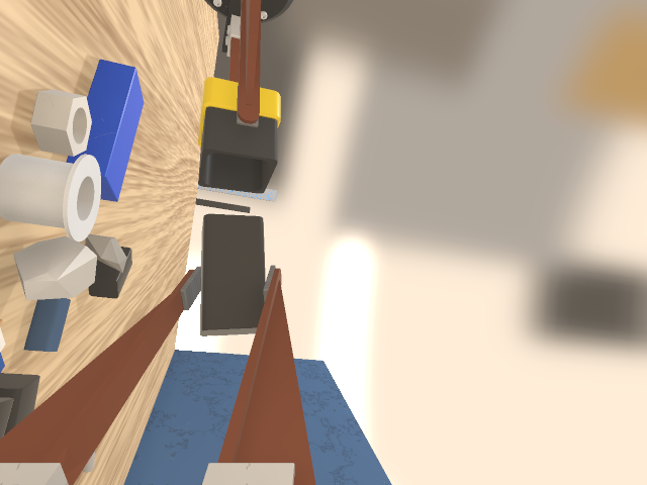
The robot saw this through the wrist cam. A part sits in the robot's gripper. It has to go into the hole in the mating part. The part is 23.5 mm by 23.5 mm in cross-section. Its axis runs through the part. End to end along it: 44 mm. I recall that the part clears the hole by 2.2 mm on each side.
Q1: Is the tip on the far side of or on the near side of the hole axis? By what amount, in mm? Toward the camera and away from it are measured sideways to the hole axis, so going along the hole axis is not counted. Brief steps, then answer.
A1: Tip at [231, 225], hole at [236, 173]
Gap along the axis ≈ 27.1 mm
Pushed straight in, it lands at [233, 169]
Its miss has a component of 3.7 px to the near side
Scale that way ≈ 1.18 px/mm
Offset = 3.7 / 1.18 = 3.1 mm
So: 3.1 mm to the near side

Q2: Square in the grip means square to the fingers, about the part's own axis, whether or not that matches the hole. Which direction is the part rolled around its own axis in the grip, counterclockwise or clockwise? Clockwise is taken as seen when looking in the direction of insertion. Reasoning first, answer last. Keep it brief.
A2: Across its tip, its midline runs from [202, 223] to [259, 226]
Square in the fingers, that would run from [203, 227] to [259, 222]
So it's rolled about 20° clockwise
So: clockwise

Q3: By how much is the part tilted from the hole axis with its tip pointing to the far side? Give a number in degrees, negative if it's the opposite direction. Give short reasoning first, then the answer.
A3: Tip at [231, 225]
30 mm back along its center line: [232, 295]
If it were straight, that would be at [229, 294]
The difference has a component of 1.1 px to the far side
At about 0.62 px/mm, that's 1.1 / 0.62 = 1.8 mm
Its back end leans asin(1.8 / 30) = 3° that way, so its tip points to the near side
So: -3

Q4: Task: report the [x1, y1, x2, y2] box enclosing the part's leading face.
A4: [201, 213, 264, 235]

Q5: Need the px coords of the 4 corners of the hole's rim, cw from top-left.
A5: [207, 151], [273, 161], [260, 192], [202, 184]

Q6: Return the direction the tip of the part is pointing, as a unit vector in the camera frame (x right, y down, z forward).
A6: [-0.08, -0.95, 0.30]
